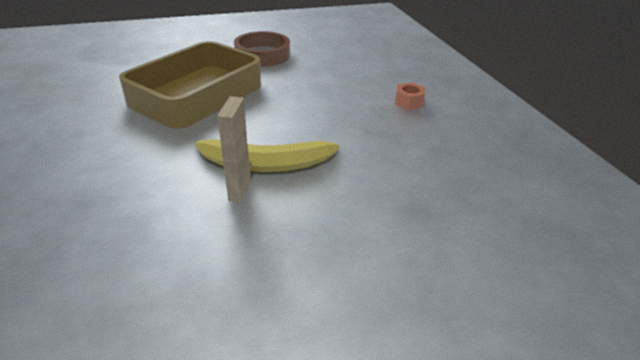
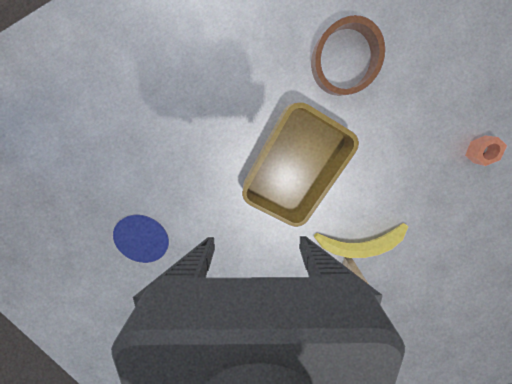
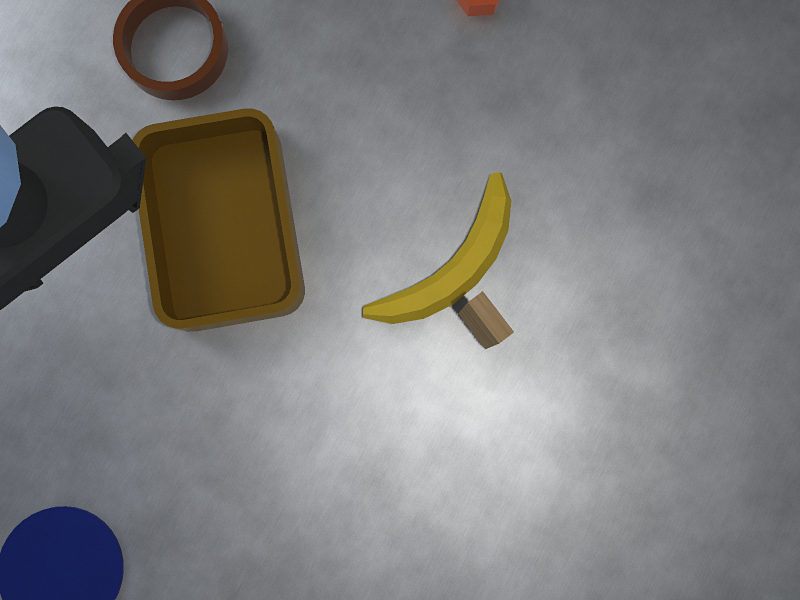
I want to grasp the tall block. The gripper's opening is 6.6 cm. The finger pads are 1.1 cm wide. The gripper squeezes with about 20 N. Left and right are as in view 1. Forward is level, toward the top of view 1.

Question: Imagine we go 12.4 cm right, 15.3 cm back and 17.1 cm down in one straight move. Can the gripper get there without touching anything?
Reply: Yes.
